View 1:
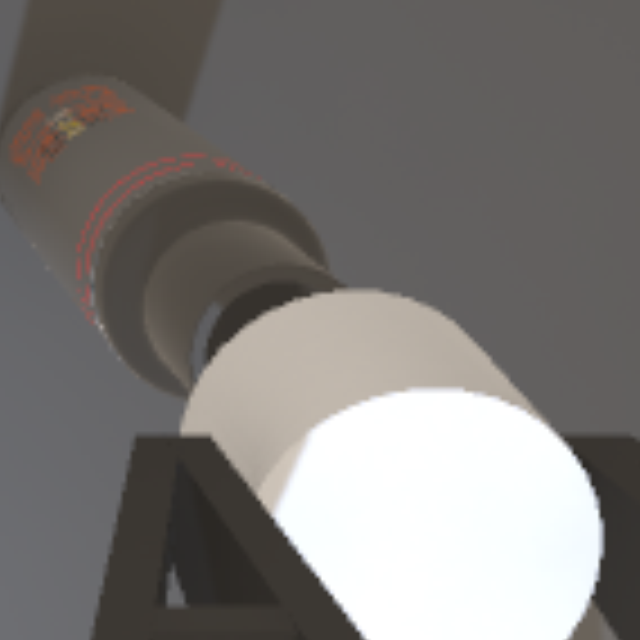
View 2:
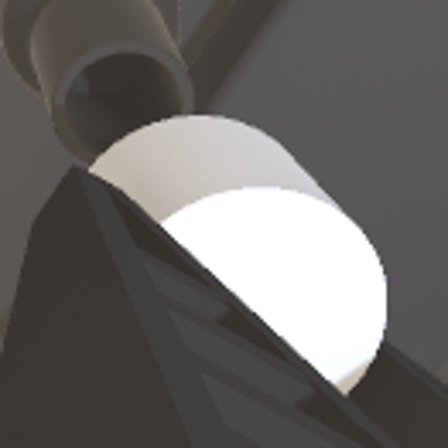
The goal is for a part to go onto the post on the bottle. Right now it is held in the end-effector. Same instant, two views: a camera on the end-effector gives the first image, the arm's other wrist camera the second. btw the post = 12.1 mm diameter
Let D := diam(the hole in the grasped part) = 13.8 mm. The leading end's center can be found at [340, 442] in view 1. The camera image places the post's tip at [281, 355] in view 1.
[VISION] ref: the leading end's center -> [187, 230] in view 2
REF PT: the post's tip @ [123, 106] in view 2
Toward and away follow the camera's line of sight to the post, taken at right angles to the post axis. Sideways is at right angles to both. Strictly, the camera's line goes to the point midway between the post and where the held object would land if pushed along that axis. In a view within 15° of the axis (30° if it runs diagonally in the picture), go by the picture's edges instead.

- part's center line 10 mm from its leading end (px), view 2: [222, 280]
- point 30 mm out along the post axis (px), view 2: [185, 262]
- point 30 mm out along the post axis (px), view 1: [410, 479]
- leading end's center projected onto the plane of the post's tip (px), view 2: [140, 118]
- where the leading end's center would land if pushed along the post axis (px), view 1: [252, 353]
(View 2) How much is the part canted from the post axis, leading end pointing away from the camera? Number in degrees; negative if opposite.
3
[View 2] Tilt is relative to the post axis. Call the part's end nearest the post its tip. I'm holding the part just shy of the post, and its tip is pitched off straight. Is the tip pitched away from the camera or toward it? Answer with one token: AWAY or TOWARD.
AWAY
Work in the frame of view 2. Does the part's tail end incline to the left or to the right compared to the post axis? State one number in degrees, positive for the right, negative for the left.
5
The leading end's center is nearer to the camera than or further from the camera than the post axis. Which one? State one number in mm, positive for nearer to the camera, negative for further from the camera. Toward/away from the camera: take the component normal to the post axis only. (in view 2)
-2
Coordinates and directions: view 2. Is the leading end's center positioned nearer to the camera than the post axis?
no
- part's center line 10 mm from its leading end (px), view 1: [385, 508]
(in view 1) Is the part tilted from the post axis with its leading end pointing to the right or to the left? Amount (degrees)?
0°
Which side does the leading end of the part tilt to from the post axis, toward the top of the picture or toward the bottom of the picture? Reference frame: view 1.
up
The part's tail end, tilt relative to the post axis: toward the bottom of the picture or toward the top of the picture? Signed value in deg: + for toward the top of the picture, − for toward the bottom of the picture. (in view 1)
-6
